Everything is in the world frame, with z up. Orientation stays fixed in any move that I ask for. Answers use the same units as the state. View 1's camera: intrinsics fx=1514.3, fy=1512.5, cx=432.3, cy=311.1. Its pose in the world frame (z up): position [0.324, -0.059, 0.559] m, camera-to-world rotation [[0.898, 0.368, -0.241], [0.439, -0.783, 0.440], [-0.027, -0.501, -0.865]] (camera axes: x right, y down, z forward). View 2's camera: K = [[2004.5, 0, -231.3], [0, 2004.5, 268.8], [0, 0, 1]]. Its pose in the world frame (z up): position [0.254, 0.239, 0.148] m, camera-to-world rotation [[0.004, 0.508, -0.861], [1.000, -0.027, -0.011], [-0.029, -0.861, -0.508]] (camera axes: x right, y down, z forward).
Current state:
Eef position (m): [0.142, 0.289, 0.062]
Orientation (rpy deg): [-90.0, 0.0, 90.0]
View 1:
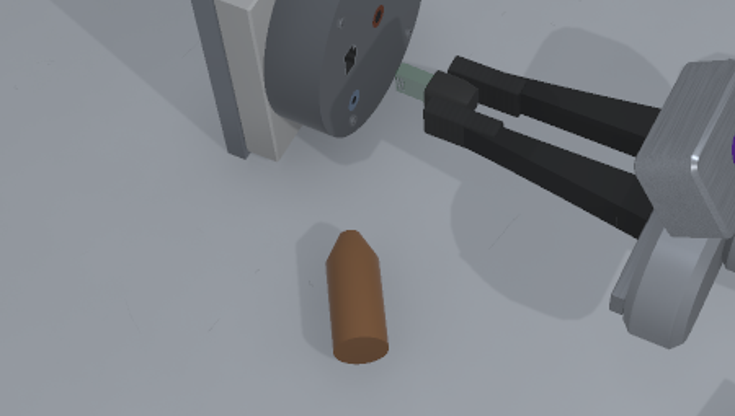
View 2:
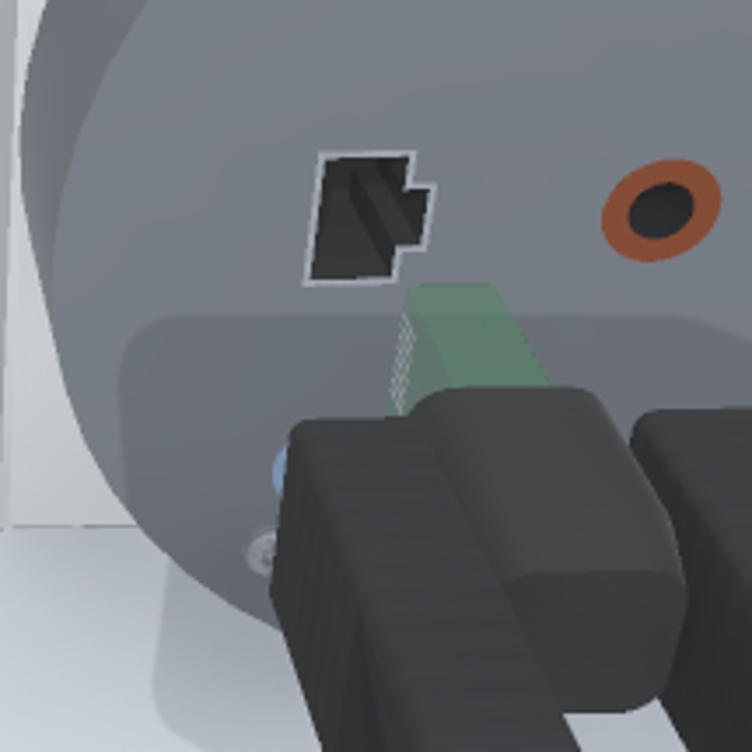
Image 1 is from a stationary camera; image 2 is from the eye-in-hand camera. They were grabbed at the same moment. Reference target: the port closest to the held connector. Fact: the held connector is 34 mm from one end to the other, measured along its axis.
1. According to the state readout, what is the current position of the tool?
[0.142, 0.289, 0.062]
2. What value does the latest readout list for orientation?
[-90.0, 0.0, 90.0]
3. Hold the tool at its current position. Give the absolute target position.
[0.142, 0.289, 0.062]
